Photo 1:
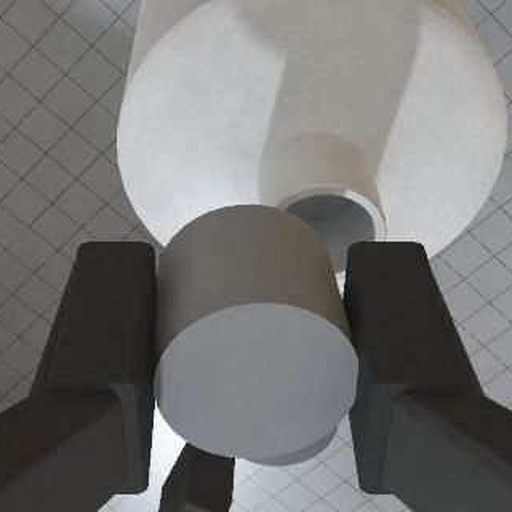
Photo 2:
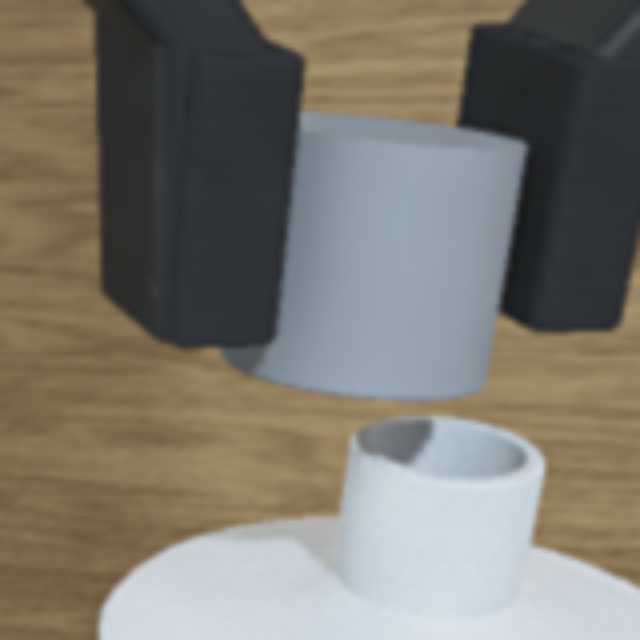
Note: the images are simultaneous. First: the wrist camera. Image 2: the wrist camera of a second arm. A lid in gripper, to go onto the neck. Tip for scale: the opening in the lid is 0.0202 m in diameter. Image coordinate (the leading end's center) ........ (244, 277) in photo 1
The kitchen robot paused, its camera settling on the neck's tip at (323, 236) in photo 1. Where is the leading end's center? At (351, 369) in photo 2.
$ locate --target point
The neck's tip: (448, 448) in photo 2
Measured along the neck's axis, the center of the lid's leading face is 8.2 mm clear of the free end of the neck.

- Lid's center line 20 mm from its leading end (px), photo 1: (257, 384)
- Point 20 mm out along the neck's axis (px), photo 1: (339, 340)
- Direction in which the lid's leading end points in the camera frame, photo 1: [-0.05, -0.46, 0.89]
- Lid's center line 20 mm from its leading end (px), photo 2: (385, 131)
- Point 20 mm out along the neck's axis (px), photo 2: (484, 231)
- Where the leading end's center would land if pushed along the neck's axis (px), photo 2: (340, 456)
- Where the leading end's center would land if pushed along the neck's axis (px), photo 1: (243, 238)

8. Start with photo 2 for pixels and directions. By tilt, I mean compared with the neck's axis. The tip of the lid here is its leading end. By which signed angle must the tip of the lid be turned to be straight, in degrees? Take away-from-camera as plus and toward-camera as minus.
+6°

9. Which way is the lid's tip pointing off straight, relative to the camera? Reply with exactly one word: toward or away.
toward

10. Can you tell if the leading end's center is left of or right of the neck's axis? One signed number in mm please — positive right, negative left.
-9.8

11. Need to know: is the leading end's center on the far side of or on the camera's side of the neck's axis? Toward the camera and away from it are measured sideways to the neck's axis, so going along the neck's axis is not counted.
Camera's side

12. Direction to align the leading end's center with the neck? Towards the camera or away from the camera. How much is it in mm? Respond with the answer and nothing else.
Away, 6.0 mm
